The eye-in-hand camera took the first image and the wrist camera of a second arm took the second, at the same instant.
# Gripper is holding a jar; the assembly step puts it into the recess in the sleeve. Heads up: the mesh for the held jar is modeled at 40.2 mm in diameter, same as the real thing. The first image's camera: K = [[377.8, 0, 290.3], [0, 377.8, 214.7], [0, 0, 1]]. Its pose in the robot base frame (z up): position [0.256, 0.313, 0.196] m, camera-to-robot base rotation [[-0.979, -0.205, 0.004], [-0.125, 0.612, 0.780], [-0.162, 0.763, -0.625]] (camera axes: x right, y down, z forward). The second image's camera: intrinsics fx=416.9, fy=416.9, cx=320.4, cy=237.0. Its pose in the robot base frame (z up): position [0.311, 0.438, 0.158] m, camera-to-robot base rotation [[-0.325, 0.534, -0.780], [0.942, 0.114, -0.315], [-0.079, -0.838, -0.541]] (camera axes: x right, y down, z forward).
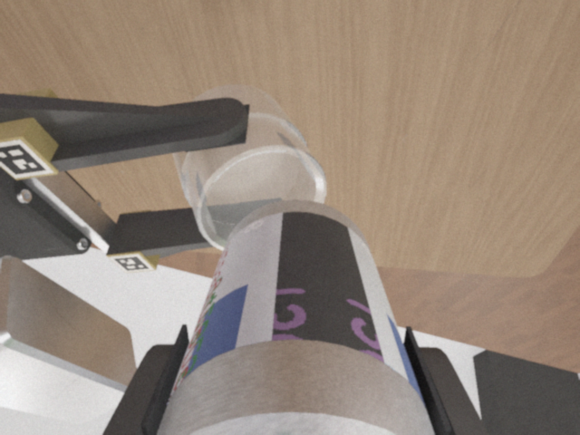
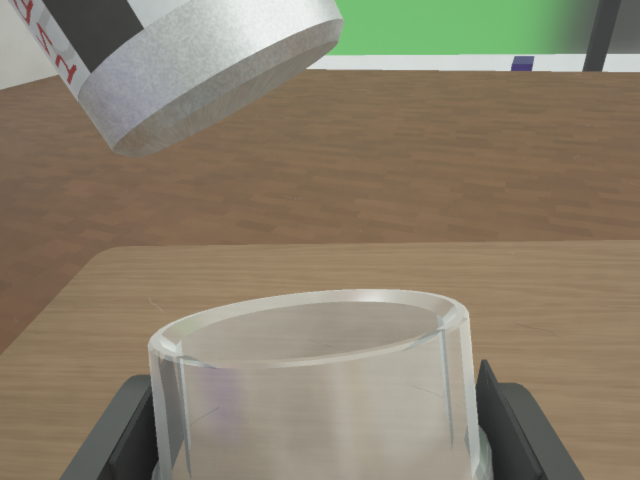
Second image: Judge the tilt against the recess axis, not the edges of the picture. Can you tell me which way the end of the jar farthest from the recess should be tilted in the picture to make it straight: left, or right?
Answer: Right

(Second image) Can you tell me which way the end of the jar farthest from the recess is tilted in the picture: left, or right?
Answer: Left

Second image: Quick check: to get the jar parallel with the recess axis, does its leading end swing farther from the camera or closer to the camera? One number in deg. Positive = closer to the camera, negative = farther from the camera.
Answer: +14

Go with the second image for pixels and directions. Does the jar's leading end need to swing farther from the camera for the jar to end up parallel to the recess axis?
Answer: No

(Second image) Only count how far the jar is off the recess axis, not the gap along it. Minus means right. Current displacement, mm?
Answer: 8.2 mm

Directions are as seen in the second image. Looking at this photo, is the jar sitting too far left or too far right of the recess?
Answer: It's sitting too far left.
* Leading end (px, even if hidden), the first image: [296, 264]
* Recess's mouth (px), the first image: [265, 206]
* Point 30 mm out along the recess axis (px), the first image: [296, 267]
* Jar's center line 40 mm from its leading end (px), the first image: [295, 384]
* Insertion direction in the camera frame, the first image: [-0.36, -0.63, 0.68]
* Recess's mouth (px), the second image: [309, 314]
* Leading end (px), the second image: [237, 101]
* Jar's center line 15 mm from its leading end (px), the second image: [184, 8]
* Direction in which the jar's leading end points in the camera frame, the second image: [0.48, 0.83, 0.28]
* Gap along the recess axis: 34.9 mm
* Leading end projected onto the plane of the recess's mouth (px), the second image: [258, 318]
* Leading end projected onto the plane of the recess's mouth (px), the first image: [257, 189]
